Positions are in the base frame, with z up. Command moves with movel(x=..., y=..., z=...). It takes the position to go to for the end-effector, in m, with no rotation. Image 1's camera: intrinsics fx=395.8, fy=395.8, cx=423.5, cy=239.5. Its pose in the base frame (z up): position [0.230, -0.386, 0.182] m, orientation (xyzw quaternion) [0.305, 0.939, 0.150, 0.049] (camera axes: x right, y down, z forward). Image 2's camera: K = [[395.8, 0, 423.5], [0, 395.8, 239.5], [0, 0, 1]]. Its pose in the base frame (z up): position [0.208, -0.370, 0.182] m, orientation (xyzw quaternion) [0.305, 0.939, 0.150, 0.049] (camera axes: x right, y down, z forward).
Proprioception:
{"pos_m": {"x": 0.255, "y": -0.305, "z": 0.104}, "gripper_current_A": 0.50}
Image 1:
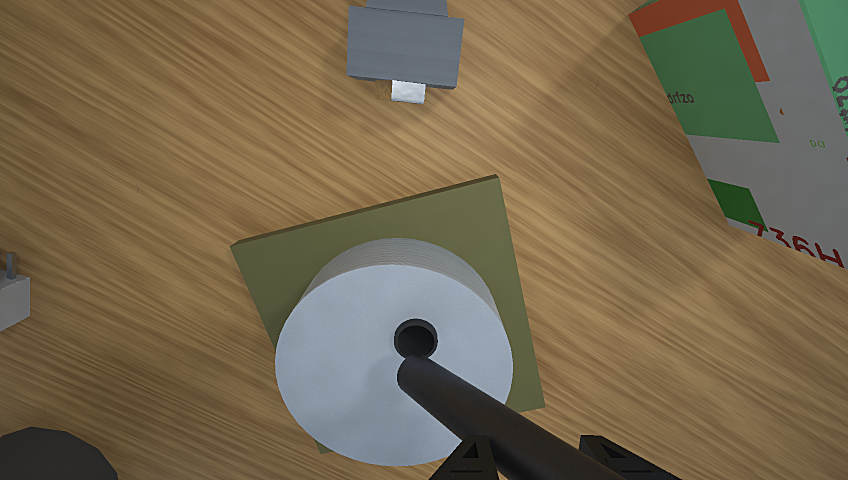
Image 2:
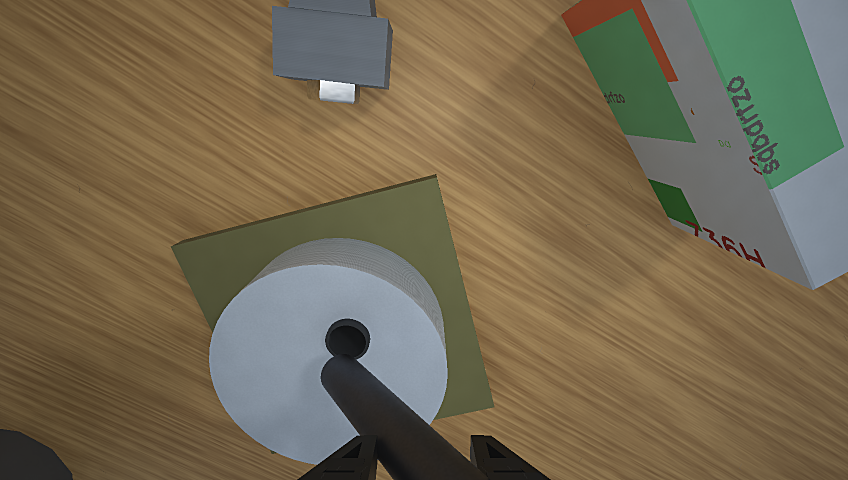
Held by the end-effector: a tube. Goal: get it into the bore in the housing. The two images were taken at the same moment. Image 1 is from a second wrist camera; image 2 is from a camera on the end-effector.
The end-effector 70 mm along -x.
movel(x=0.185, y=-0.305, z=0.104)
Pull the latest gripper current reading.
0.50 A
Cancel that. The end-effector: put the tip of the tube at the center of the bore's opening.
movel(x=0.252, y=-0.308, z=0.090)
